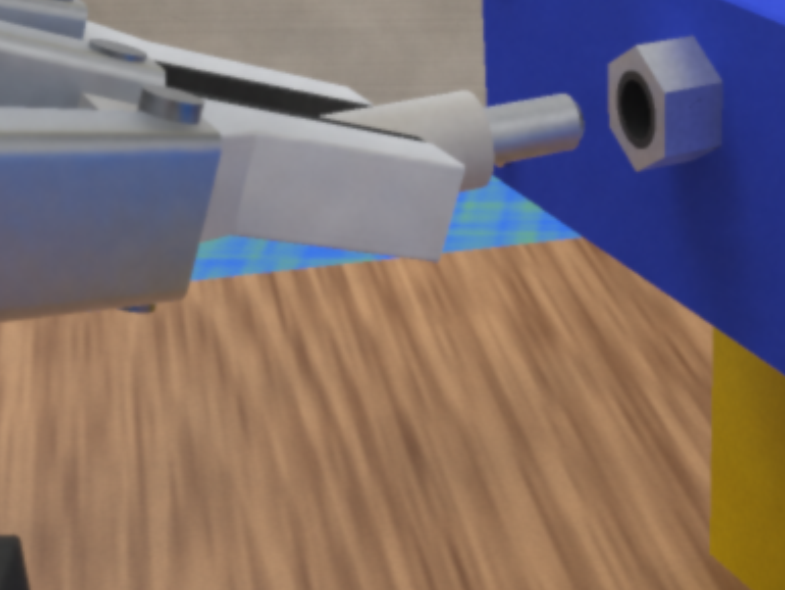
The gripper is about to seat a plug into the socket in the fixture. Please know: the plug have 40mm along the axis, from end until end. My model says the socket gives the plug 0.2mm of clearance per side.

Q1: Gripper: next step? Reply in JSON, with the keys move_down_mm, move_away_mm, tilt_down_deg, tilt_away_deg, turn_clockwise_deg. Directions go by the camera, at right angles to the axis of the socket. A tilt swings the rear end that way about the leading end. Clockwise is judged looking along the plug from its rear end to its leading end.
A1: {"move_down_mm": 0.1, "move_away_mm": -0.2, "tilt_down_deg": 0, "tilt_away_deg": 0, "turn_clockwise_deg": 0}
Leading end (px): [574, 120]
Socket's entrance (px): [636, 109]
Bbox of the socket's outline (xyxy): [621, 79, 651, 139]
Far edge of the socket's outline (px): [622, 112]
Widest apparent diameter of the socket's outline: 61 px
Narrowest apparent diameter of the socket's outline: 28 px
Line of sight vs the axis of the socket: 62°
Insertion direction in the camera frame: [0.89, -0.23, 0.40]
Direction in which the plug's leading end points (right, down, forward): [0.89, -0.23, 0.40]
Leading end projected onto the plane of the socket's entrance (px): [635, 108]
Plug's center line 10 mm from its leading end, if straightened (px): [482, 137]
